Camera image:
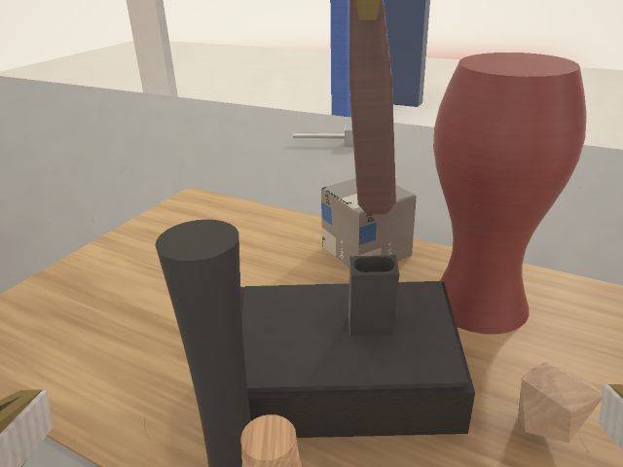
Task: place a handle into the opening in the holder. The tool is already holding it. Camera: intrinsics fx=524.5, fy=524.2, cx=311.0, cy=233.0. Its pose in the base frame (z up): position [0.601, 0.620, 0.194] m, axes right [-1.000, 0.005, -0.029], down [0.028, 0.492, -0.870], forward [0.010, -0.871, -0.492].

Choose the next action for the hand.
Tilt the handle's rear end 6° right and 10° closer to the camera, pivoting on its leading end. Roll it 8° counterclockwise, as seen from its rear end. Move the handle 0.0021 m closer to the camera. Then slide it straight in.
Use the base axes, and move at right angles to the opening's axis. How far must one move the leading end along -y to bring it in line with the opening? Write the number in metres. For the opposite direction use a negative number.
-0.0021
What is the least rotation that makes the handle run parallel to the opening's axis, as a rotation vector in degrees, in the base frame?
[-10, -5, 1]
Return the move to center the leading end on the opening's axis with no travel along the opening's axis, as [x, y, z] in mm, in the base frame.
[0.1, 2.1, -0.4]
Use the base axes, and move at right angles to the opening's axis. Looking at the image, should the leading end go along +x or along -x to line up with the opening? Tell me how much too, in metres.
0.0001 m +x
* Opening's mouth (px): (374, 264)
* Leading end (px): (377, 212)
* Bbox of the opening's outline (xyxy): [353, 256, 394, 272]
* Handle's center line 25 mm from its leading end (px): (374, 151)
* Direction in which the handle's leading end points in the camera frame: [0.11, 0.86, 0.50]
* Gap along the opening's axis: 0.0261 m
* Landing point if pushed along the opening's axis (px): (373, 260)
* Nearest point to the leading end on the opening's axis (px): (377, 215)
